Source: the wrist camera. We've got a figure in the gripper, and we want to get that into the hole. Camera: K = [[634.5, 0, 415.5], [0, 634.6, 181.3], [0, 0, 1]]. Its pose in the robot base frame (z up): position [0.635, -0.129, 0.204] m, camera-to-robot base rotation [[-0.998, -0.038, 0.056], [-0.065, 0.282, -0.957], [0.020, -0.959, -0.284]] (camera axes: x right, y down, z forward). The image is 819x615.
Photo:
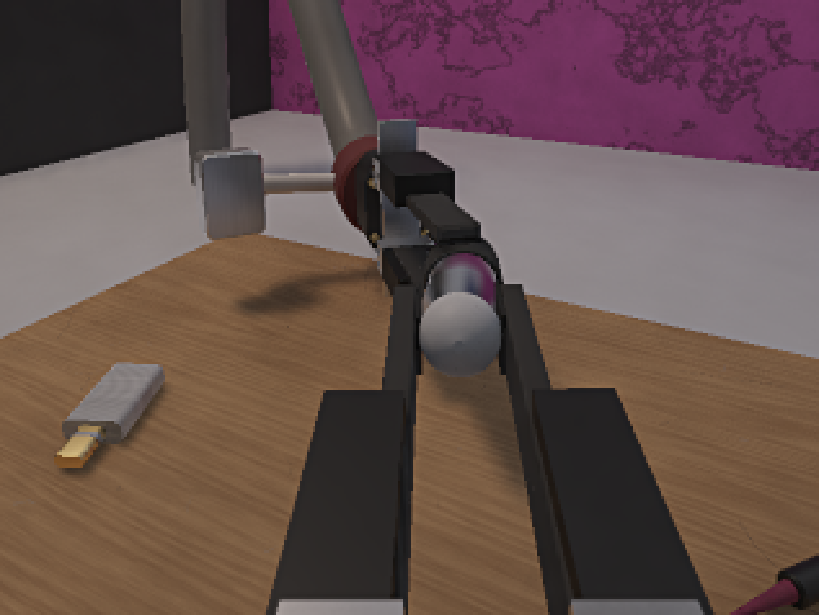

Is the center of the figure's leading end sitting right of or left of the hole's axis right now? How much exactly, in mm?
0 mm
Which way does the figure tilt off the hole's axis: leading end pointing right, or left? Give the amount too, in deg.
right, 1.4°
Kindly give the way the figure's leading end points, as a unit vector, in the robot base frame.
[-0.03, -0.97, -0.23]
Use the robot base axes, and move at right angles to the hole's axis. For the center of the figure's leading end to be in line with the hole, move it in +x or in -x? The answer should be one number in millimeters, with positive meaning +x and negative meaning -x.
-1
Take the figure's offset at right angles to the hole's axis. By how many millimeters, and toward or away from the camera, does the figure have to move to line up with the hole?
9 mm away from the camera.
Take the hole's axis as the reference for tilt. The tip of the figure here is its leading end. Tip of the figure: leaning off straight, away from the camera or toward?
Away
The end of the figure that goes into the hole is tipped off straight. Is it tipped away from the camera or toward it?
away
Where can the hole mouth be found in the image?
(463, 288)
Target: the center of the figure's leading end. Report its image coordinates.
(462, 287)
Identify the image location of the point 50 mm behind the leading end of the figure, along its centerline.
(460, 325)
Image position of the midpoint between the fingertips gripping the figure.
(458, 310)
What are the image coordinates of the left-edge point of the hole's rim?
(427, 290)
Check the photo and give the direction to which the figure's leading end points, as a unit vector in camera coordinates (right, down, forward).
[0.09, -0.05, 0.99]
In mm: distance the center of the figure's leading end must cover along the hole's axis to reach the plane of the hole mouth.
Can't tell exactly from this far: about 13 to 40 mm. A closer look would settle it.
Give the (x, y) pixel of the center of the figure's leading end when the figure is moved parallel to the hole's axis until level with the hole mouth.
(461, 266)
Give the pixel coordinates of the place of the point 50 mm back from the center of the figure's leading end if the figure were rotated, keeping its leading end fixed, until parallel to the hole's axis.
(466, 351)
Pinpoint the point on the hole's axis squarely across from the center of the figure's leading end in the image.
(464, 310)
